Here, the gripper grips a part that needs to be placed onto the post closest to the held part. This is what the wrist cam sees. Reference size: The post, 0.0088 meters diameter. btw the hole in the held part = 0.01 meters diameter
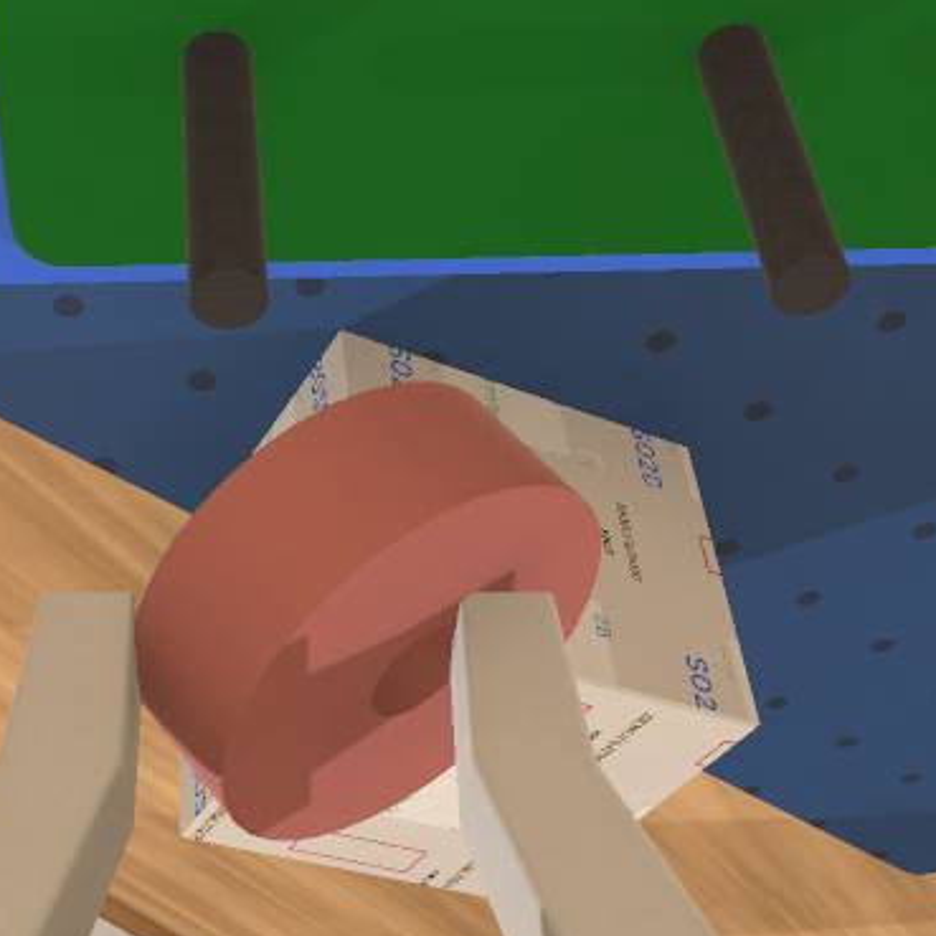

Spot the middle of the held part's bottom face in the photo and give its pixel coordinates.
(320, 564)
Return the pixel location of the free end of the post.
(228, 300)
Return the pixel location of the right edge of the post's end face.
(269, 297)
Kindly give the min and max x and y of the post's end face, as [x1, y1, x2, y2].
[188, 269, 268, 329]
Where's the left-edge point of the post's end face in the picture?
(188, 302)
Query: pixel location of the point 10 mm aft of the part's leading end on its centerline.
(389, 639)
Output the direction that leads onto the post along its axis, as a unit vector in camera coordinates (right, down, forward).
[-0.06, -0.80, 0.59]
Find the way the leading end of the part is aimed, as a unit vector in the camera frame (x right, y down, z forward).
[-0.57, -0.65, 0.50]
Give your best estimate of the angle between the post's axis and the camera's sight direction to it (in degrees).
43°
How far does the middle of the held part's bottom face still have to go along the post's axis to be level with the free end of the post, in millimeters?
46.8 mm
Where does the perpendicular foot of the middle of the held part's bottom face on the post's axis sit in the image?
(246, 648)
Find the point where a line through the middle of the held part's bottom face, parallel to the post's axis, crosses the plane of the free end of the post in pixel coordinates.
(290, 211)
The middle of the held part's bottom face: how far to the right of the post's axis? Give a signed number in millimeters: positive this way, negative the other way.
7.2
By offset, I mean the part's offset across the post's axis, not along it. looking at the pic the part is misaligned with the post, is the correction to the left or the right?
to the left
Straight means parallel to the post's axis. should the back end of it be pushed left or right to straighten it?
left
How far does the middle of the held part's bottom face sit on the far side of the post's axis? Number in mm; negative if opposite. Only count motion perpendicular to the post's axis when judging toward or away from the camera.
-11.8
